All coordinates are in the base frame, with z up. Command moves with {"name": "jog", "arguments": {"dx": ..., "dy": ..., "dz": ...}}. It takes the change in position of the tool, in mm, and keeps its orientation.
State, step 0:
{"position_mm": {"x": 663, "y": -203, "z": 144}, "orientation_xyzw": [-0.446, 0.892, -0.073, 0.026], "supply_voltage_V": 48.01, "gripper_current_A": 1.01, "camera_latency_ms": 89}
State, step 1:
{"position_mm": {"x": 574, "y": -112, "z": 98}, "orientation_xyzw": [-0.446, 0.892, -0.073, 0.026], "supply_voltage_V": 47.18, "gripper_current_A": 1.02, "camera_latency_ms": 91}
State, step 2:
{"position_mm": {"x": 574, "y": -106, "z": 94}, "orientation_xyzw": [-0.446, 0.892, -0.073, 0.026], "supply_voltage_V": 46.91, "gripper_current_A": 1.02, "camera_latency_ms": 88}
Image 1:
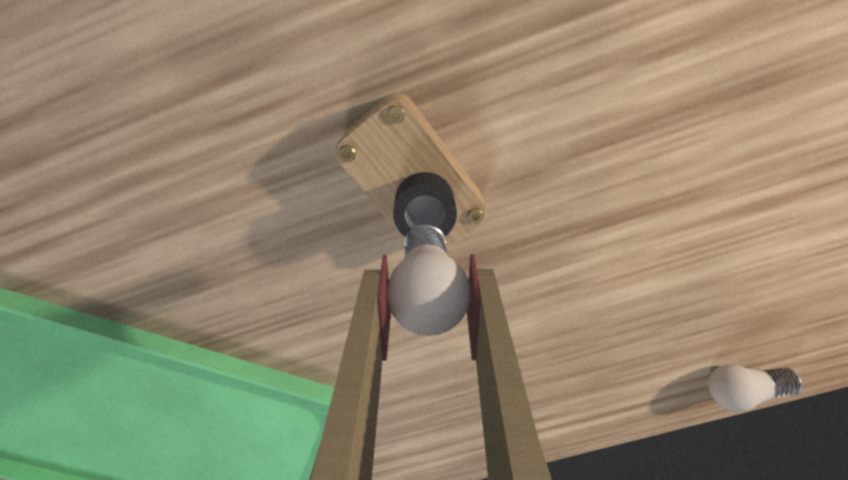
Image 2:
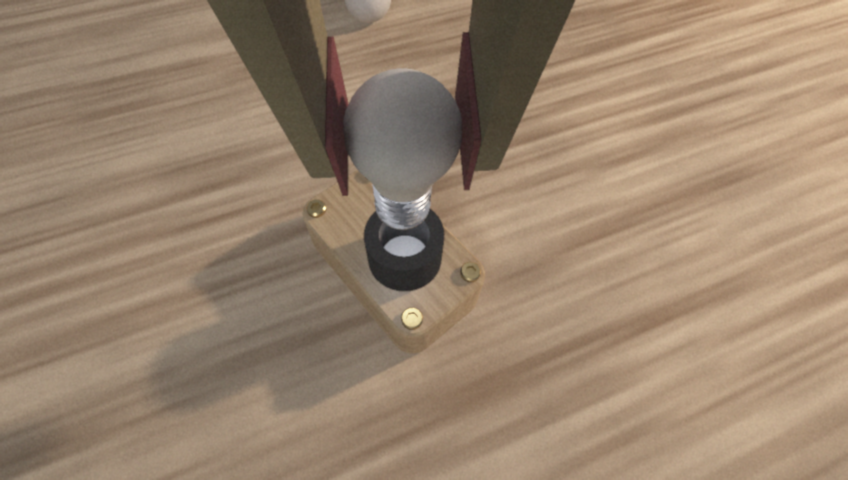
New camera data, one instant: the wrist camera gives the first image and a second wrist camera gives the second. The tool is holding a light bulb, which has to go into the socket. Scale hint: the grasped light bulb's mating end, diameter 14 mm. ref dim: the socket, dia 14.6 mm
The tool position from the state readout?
{"x": 574, "y": -106, "z": 94}
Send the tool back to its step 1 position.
{"name": "jog", "arguments": {"dx": 0, "dy": -6, "dz": 4}}
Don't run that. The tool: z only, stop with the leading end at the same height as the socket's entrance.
{"name": "jog", "arguments": {"dx": 0, "dy": 0, "dz": -18}}
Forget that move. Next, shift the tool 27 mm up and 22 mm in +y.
{"name": "jog", "arguments": {"dx": 0, "dy": 22, "dz": 27}}
